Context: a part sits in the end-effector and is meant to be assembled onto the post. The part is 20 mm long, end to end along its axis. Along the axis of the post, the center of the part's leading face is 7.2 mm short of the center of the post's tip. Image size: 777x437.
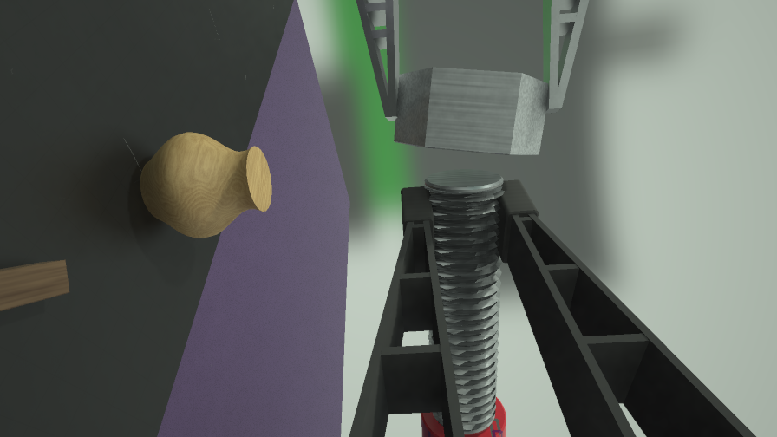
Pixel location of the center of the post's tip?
[463, 177]
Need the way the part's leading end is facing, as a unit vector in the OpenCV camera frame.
[-0.08, 0.97, 0.22]
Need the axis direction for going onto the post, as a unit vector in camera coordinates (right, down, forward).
[0.06, 0.94, 0.33]
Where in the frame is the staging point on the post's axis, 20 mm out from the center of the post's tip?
[463, 108]
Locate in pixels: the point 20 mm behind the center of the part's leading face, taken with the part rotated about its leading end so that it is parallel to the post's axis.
[464, 80]
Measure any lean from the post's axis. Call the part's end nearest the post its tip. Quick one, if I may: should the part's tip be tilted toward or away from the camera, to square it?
Away
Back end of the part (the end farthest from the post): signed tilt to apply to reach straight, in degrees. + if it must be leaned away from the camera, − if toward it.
-8°
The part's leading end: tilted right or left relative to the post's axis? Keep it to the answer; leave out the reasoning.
left
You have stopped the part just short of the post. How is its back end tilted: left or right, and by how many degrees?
Right, 7°
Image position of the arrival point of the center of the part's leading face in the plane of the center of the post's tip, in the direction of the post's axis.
[464, 171]
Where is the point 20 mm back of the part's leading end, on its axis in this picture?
[472, 80]
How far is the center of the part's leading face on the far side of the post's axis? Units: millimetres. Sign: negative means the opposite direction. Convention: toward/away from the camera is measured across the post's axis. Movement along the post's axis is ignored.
7.8
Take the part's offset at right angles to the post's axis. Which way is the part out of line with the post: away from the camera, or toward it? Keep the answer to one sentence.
It is out of line away from the camera.
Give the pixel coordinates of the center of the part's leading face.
[464, 148]
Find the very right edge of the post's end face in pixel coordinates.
[501, 176]
